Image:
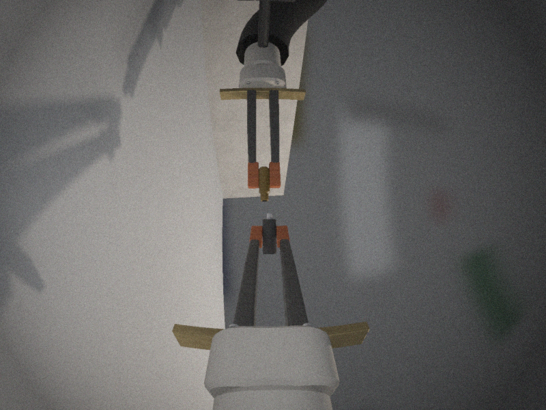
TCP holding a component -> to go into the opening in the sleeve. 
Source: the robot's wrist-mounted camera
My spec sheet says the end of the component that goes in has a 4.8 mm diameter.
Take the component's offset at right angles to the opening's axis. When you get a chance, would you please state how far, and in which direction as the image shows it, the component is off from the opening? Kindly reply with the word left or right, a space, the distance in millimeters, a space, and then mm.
right 4.1 mm
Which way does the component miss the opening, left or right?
right
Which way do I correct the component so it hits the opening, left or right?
left
